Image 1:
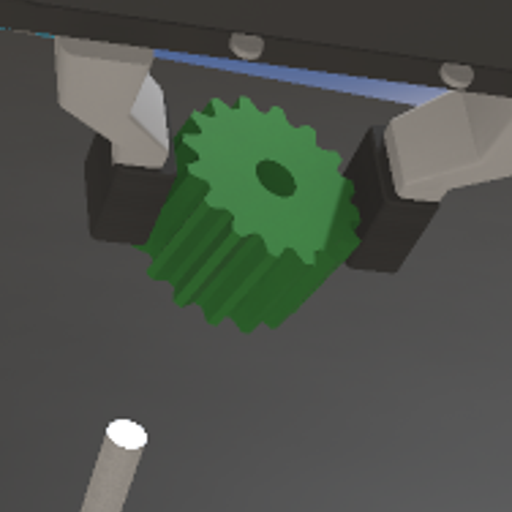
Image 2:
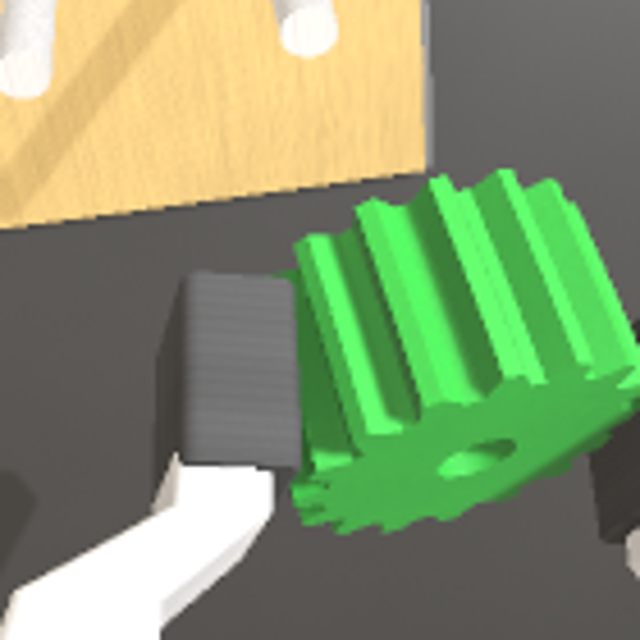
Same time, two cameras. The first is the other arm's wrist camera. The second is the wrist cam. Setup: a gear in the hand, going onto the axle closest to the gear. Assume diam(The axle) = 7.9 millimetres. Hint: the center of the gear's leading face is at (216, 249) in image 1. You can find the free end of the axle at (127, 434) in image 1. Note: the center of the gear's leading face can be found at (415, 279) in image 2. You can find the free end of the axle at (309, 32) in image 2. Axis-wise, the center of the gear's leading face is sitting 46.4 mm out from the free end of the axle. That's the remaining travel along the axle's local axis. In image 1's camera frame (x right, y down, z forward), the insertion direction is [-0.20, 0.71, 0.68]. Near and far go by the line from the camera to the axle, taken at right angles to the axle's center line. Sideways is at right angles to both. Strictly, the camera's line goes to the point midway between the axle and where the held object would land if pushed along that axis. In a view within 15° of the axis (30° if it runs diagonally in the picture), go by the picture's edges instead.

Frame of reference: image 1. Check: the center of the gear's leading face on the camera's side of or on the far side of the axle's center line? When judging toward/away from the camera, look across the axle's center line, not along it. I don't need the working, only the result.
Far side

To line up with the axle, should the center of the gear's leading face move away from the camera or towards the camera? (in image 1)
Towards

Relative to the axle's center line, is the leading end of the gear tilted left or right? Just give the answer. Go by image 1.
Left

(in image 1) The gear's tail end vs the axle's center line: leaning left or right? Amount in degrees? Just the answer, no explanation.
16° right

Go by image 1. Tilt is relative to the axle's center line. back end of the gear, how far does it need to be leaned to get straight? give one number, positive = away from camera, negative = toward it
+7°
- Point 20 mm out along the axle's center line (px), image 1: (152, 359)
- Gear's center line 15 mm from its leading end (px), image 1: (259, 197)
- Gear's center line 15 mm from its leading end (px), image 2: (461, 409)
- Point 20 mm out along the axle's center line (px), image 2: (332, 124)
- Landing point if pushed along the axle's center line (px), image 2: (346, 31)
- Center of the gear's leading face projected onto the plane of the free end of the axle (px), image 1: (150, 433)

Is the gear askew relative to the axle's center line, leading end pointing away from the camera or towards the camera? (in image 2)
Towards

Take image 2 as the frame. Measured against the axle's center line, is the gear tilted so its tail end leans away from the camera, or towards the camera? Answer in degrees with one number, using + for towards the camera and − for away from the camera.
-17
